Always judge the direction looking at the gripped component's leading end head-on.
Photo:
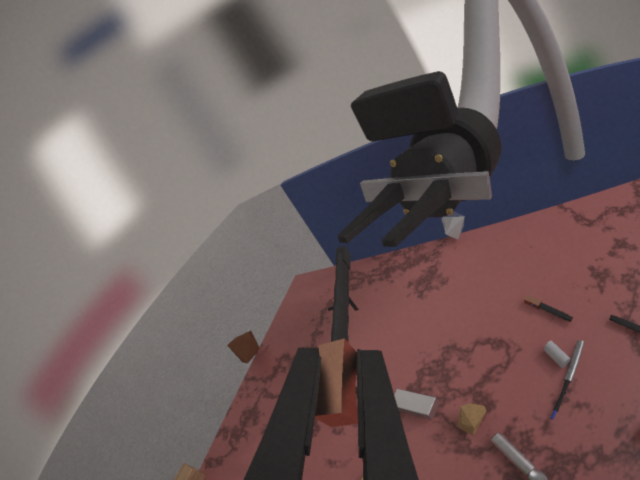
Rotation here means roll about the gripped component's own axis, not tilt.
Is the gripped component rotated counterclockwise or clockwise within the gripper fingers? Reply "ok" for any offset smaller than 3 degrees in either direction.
Clockwise
